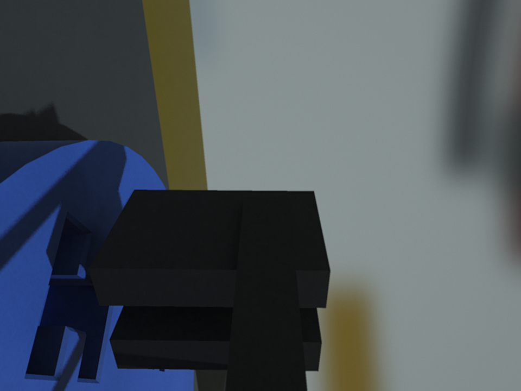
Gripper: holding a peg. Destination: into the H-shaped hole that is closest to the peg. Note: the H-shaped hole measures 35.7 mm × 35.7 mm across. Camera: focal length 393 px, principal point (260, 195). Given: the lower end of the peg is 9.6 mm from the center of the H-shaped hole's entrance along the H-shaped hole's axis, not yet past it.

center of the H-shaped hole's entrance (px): (84, 304)
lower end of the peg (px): (126, 274)
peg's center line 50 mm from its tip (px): (305, 276)
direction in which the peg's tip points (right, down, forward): [-1.00, -0.01, 0.01]
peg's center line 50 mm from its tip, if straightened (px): (305, 274)
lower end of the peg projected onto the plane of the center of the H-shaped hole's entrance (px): (92, 274)
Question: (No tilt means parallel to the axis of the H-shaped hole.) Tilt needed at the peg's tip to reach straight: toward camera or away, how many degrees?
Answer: Away, 2°
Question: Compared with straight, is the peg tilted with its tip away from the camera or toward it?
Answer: It's tilted with its tip toward the camera.
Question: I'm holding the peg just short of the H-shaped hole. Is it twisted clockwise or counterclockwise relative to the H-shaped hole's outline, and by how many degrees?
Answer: Clockwise, 32 degrees.
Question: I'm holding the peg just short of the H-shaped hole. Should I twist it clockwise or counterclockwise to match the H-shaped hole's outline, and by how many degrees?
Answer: Counterclockwise, 32 degrees.
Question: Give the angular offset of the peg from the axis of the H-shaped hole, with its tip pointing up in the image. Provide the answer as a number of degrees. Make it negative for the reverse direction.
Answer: +1
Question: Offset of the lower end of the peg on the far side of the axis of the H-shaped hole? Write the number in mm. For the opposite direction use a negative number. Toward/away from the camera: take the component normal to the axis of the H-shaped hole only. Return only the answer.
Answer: +3.0
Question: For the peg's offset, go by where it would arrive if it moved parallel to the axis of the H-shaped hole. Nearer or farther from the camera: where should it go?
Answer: nearer
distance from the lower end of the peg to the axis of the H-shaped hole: 8.5 mm
